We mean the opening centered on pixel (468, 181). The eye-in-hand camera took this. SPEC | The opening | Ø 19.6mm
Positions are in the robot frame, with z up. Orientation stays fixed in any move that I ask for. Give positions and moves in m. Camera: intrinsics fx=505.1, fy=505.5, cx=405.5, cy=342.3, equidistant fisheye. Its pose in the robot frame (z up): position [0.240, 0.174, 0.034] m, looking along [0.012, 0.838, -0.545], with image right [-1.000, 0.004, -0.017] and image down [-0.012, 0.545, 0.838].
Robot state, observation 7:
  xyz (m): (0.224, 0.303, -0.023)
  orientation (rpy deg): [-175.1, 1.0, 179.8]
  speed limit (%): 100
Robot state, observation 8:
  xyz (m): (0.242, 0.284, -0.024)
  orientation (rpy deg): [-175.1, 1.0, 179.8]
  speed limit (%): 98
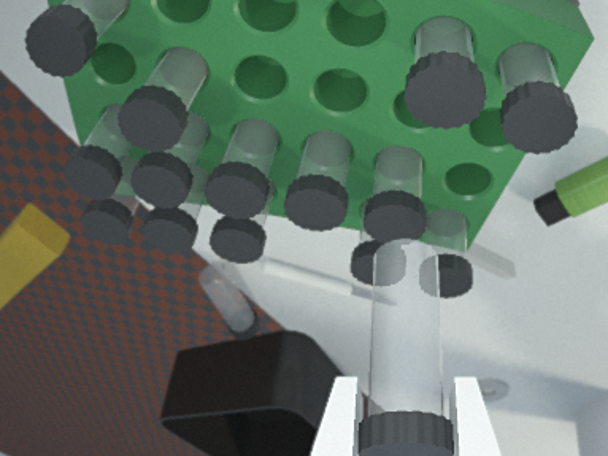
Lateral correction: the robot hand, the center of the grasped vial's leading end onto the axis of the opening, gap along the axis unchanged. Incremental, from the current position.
(-0.023, 0.031, -0.002)
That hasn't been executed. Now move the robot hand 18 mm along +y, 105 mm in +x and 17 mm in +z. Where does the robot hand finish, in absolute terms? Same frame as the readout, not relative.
(0.347, 0.302, -0.007)
